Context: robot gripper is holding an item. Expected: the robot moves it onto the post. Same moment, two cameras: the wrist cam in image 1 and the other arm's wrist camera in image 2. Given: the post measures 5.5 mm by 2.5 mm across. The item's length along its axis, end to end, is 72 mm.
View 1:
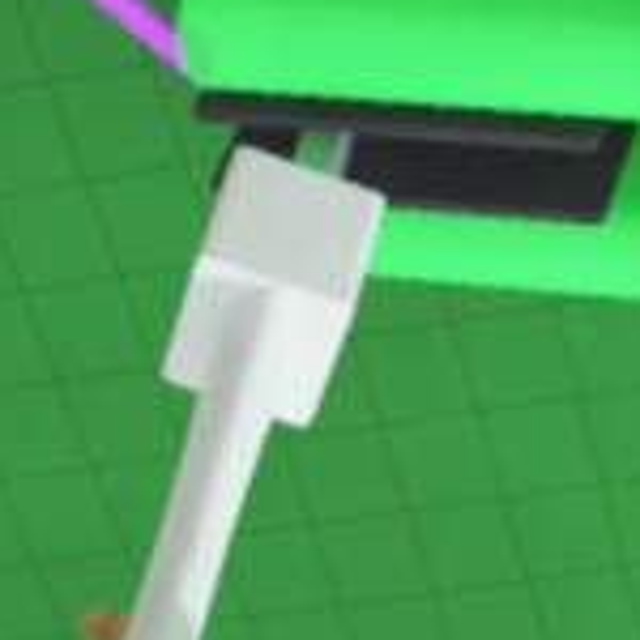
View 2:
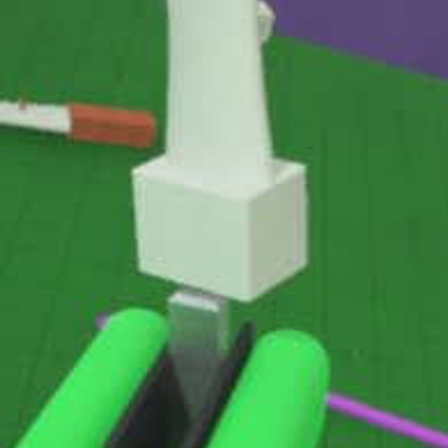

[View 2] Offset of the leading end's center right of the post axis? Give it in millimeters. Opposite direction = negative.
+2.5
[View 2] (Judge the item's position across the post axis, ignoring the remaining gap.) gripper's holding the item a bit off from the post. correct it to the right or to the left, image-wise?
to the left
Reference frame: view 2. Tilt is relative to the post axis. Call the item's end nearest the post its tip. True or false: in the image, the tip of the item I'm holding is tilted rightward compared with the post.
True
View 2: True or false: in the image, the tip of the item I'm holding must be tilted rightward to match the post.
False
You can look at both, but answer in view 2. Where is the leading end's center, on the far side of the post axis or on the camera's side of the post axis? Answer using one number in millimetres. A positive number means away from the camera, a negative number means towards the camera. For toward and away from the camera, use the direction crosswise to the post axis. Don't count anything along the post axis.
-0.9
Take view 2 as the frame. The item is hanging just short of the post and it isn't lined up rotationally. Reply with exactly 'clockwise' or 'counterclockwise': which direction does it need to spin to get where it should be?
counterclockwise
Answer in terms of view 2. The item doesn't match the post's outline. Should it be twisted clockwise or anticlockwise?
anticlockwise
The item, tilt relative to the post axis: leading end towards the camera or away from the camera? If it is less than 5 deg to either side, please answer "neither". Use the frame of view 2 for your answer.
neither
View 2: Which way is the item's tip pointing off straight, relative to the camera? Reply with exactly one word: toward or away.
toward
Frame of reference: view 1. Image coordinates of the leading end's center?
[290, 231]
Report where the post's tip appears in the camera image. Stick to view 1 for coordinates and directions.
[302, 227]
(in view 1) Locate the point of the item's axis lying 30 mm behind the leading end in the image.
[183, 569]
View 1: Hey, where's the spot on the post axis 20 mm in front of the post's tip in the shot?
[244, 427]
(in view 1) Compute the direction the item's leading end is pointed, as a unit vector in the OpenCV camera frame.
[0.16, -0.81, 0.57]
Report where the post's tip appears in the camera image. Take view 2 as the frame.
[198, 294]
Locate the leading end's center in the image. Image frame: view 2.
[224, 268]
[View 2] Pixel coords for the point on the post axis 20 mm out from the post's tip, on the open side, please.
[199, 110]
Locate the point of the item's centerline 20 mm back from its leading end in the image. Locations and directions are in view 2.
[215, 75]
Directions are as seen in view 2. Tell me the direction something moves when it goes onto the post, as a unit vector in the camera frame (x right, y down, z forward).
[-0.10, 0.87, 0.48]
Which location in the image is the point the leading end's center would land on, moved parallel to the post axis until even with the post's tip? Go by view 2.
[223, 299]
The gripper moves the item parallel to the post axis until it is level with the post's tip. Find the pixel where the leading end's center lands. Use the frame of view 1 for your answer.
[300, 198]
